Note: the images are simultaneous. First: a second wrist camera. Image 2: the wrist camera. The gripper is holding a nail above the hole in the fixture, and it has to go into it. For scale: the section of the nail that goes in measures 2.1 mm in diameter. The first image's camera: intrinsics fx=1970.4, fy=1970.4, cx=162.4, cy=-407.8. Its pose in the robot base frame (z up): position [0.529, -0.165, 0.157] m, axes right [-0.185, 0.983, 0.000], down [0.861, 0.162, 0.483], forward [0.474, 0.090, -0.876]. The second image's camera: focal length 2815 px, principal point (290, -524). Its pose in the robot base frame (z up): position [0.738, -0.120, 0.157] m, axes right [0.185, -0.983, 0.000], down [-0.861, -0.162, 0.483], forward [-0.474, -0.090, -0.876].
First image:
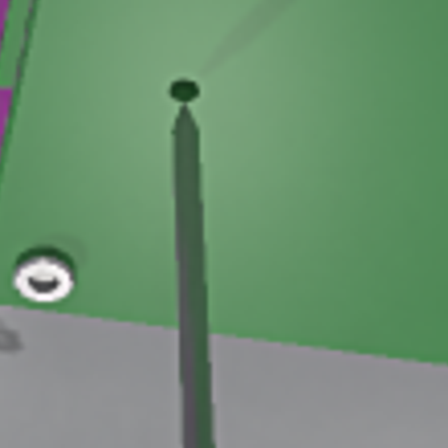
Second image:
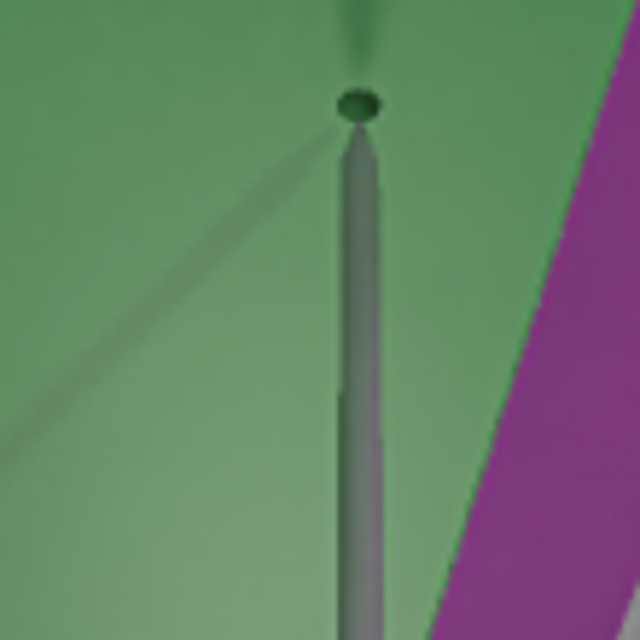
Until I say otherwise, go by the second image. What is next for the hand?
Tilt the nail's back end 3 deg toward the viewer, pivoting on its tip. Then push it straight in.
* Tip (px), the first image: (184, 103)
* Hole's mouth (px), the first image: (184, 90)
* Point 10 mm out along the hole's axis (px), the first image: (185, 185)
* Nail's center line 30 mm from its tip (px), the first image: (197, 413)
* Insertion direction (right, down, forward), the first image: [0.00, -0.48, 0.88]
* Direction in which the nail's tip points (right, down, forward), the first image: [-0.02, -0.44, 0.90]
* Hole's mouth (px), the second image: (358, 105)
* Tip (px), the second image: (359, 121)
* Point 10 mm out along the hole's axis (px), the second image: (363, 238)
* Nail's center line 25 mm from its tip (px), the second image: (360, 510)
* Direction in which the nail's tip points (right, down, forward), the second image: [0.02, -0.53, 0.85]
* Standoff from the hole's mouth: 1.3 mm
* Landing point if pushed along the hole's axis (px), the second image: (359, 105)
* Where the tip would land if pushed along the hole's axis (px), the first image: (184, 91)
